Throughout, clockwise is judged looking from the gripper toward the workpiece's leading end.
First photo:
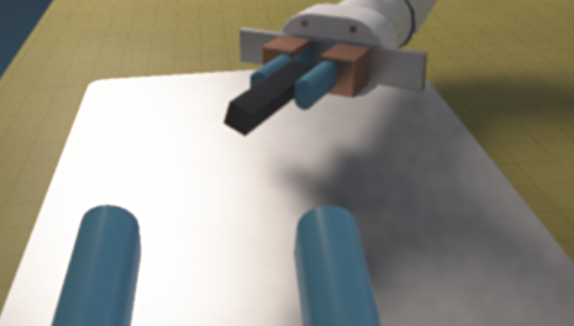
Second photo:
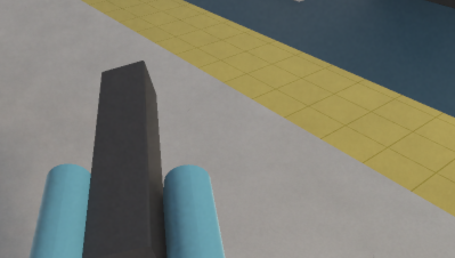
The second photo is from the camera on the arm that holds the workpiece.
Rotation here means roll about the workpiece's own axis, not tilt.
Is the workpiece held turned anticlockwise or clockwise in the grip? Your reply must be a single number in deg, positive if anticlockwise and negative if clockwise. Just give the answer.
19

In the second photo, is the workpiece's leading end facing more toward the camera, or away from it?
Away
